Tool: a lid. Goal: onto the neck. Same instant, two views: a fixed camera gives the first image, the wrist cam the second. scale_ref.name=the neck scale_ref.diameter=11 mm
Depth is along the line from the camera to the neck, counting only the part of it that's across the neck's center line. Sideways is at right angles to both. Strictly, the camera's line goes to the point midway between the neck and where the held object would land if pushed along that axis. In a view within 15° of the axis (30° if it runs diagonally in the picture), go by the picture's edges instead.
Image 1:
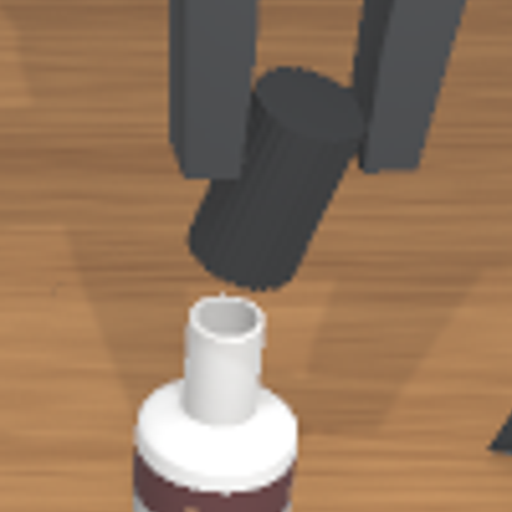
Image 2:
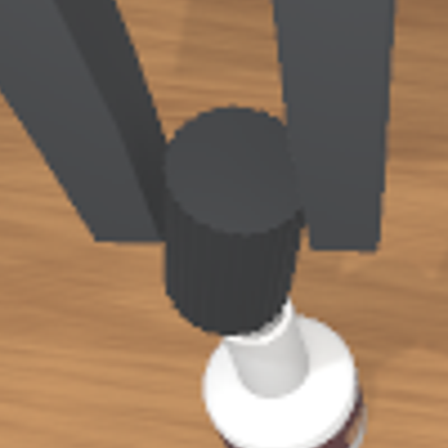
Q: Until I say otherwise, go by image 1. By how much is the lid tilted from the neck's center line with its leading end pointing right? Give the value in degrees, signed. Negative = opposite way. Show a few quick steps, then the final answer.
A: Leading end at (241, 252)
20 mm back along its center line: (290, 148)
If it were straight, that would be at (251, 138)
The difference has a component of 40.1 px right
At about 7.27 px/mm, that's 40.1 / 7.27 = 5.5 mm
Its back end leans asin(5.5 / 20) = 16° that way, so its leading end points left
=> -16
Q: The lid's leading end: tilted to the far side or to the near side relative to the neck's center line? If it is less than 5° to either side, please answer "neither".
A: neither
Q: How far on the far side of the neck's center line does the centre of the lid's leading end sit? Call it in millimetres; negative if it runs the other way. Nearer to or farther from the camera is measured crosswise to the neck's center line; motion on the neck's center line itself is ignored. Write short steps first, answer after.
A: Image 1: leading end at (241, 252), neck at (227, 317)
Image 2: leading end at (228, 279), neck at (253, 310)
Let g be the gap along the axis, d the offset away from image 1's camera, and s the offset to the right in image 1
s ≈ 1.2 mm
In image 1 it looks 9.4 mm out along the axis: 0.8 g + 0.6 d = 9.4
In image 2 it looks -1.6 mm across the axis (right is positive): 0.63 d + 0.77 s = -1.6
Solving: g = 14.8 mm, d = -4.0 mm
=> -4.0
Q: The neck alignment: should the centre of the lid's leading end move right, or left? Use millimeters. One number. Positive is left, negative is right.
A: 1.2
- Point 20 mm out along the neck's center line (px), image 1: (236, 207)
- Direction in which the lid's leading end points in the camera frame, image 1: [-0.21, 0.75, 0.63]
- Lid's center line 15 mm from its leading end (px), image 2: (233, 225)
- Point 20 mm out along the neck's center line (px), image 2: (223, 230)
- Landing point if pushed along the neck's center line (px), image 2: (250, 336)
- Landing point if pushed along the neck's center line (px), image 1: (233, 334)
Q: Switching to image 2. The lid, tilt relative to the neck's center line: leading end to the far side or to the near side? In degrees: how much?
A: 11° to the far side
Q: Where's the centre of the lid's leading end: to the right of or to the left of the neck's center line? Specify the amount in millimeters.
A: 1.7 mm left
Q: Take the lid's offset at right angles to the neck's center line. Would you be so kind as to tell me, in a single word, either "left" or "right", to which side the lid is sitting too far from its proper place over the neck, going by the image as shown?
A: left
